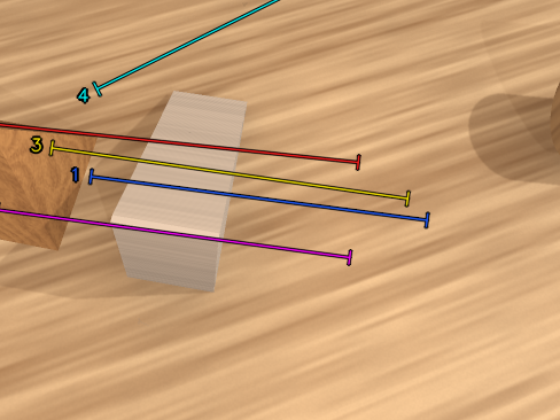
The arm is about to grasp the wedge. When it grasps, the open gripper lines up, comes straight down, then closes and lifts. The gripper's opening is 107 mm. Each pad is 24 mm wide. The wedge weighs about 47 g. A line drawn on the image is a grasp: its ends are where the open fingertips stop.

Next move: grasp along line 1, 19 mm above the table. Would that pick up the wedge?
Yes
